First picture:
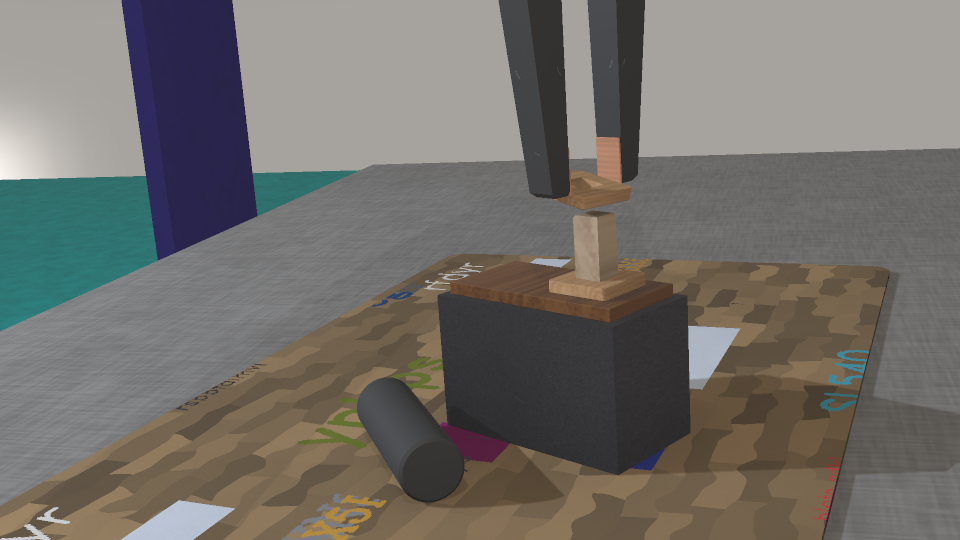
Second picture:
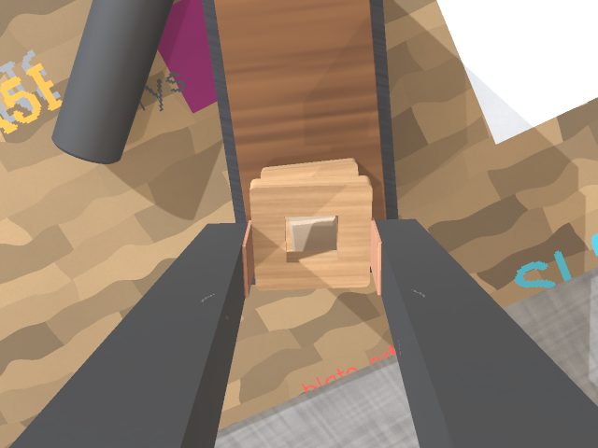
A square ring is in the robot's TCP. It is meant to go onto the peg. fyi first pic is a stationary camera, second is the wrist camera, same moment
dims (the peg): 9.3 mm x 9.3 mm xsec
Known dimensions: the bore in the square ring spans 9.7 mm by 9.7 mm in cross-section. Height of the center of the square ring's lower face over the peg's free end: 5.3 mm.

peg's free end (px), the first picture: [594, 213]
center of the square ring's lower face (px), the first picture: [580, 195]
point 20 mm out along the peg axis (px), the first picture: [591, 148]
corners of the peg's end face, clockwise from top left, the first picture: [575, 215], [591, 210], [612, 212], [596, 217]
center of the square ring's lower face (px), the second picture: [311, 229]
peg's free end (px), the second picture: [314, 242]
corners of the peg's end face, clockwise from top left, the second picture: [292, 225], [332, 221], [336, 259], [297, 263]
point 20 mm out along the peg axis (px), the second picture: [316, 282]
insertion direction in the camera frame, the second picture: [0.00, -0.31, 0.95]
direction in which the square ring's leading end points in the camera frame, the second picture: [-0.03, -0.47, 0.88]
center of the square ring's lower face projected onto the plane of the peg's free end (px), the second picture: [311, 220]
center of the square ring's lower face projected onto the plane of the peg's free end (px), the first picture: [581, 212]

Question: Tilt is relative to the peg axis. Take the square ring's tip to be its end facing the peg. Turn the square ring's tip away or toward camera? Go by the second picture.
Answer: away

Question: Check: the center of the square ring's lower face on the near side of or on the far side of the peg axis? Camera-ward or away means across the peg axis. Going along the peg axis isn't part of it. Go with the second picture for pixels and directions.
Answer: near side

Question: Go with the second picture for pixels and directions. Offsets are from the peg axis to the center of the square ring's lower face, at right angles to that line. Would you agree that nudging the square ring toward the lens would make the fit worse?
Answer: Yes

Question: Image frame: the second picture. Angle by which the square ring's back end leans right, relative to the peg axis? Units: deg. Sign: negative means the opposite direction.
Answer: 1

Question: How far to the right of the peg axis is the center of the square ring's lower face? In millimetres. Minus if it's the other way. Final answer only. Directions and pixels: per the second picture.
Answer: -0.6

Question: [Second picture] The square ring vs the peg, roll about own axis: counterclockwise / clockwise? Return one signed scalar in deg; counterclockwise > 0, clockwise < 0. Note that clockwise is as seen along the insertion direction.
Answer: -5

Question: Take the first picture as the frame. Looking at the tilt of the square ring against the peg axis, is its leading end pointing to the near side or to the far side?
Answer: far side

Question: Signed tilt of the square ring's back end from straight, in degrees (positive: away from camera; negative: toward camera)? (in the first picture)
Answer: -6°
